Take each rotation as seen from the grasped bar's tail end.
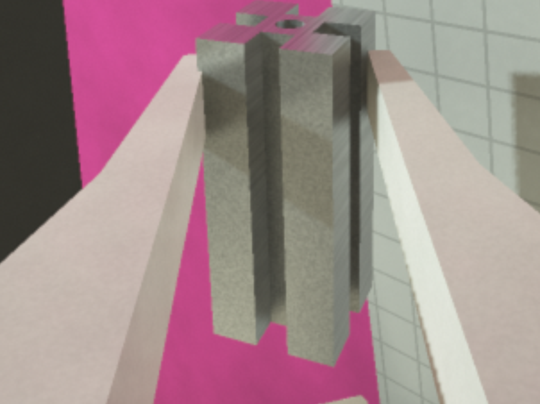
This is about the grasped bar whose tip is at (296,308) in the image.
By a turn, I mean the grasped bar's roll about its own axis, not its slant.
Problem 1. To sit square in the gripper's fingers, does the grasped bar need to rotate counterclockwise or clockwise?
counterclockwise
